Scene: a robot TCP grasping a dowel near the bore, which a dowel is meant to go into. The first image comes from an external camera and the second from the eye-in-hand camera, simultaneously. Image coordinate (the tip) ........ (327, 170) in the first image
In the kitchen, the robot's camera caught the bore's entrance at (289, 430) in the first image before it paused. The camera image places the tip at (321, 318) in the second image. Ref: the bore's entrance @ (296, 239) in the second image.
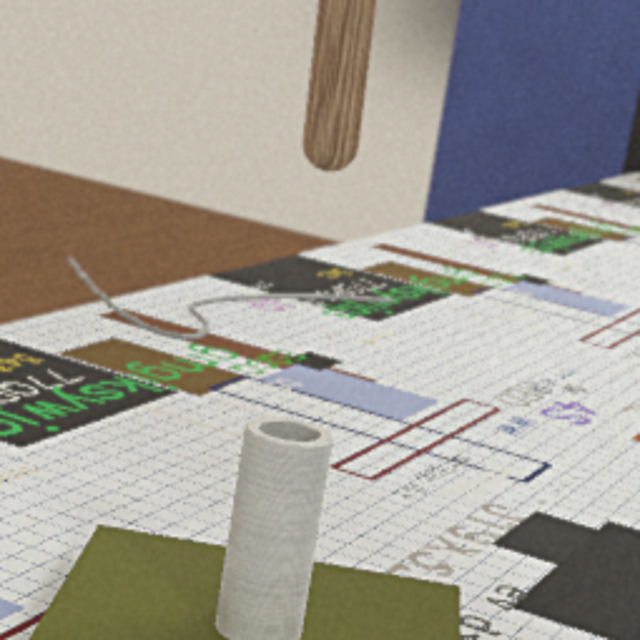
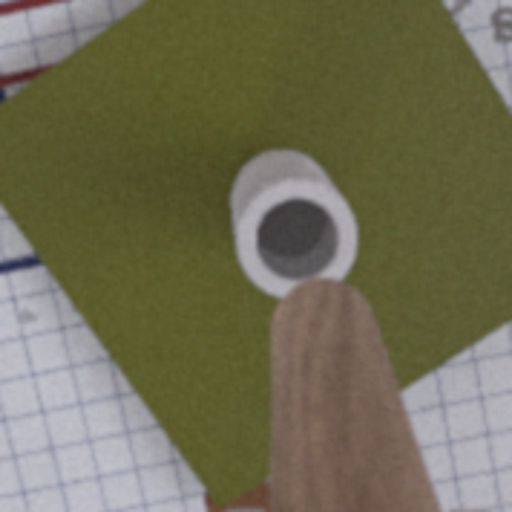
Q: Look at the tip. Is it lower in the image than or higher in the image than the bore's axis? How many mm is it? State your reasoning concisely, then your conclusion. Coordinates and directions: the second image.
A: Tip at (321, 318), bore at (296, 239)
Gap along the axis ≈ 60.5 mm
Pushed straight in, it lands at (292, 238)
Its miss has a component of 1.2 px toward the top of the picture
Scale that way ≈ 5.86 px/mm
Offset = 1.2 / 5.86 = 0.2 mm
=> 0.2 mm higher
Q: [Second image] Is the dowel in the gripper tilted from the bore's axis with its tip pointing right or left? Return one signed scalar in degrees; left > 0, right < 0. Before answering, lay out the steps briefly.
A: Tip at (321, 318)
50 mm back along its center line: (341, 438)
If it were straight, that would be at (367, 444)
The difference has a component of 26.0 px left
At about 11.34 px/mm, that's 26.0 / 11.34 = 2.3 mm
Its tail end leans asin(2.3 / 50) = 3° that way, so its tip points right
=> -3
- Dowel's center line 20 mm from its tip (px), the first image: (338, 79)
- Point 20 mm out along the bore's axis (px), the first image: (302, 347)
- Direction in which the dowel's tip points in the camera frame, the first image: [-0.13, 0.95, 0.29]
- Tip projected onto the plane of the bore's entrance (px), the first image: (286, 430)
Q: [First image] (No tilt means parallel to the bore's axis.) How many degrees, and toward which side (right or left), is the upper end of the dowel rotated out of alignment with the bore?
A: 2° to the left
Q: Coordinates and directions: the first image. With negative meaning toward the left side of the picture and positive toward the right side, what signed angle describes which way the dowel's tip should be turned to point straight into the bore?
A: -2°
